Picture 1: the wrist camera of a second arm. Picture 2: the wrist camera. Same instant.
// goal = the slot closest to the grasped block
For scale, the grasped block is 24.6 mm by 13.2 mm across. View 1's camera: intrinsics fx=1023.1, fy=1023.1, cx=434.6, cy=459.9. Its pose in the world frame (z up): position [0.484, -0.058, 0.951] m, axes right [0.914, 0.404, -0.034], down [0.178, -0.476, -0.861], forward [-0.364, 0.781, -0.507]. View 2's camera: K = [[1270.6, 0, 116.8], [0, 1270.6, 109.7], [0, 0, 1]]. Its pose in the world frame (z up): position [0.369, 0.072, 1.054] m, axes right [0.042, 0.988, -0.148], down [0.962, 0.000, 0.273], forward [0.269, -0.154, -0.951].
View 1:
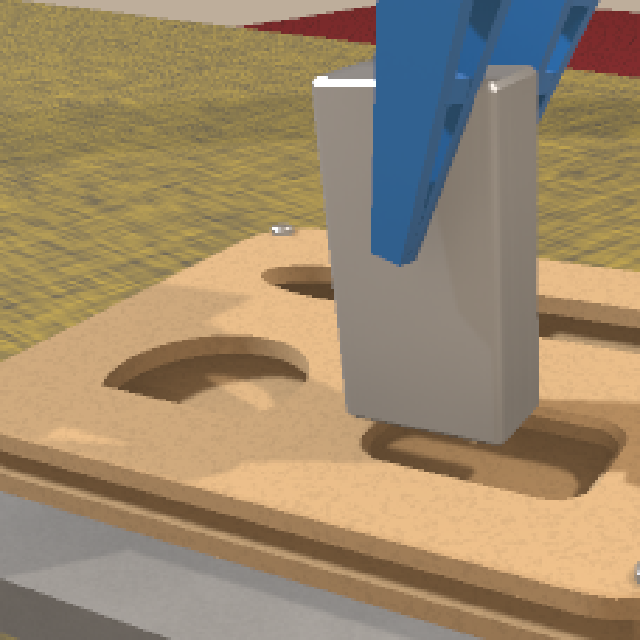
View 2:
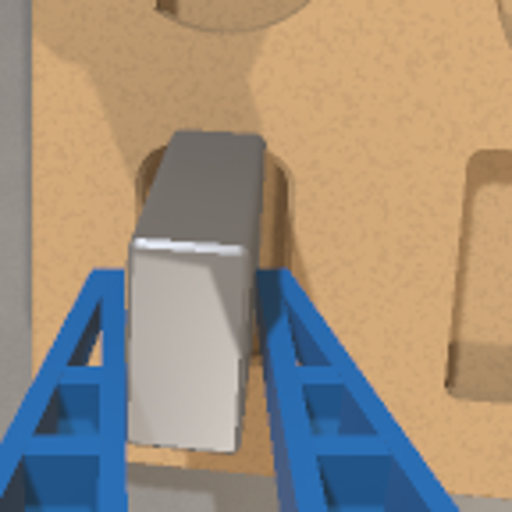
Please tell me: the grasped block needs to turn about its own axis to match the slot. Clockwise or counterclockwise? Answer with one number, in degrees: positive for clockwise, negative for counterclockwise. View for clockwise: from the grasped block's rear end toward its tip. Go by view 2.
0
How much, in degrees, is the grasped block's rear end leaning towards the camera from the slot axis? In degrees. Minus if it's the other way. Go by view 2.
1
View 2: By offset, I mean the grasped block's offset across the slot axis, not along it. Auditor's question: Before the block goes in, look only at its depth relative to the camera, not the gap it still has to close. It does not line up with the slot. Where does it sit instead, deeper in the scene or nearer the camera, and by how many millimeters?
Nearer the camera, 7.9 mm
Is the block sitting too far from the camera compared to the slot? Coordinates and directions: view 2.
No
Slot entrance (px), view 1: [492, 438]
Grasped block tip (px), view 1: [442, 412]
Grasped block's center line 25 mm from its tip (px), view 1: [432, 238]
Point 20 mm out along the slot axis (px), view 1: [492, 302]
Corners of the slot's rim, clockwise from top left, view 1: [354, 449], [425, 387], [629, 428], [576, 502]
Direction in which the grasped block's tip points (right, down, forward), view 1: [0.05, 0.87, 0.50]
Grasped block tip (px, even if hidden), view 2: [215, 213]
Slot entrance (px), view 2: [212, 258]
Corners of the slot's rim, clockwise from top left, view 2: [143, 149], [290, 158], [278, 364], [138, 352]
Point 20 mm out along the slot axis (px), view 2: [200, 317]
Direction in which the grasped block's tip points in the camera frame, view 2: [0.15, -0.25, 0.96]
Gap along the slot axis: 2.3 mm
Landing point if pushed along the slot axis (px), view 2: [216, 207]
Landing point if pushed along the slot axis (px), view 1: [442, 426]
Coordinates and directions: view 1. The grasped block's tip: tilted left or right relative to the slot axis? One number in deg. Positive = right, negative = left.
1
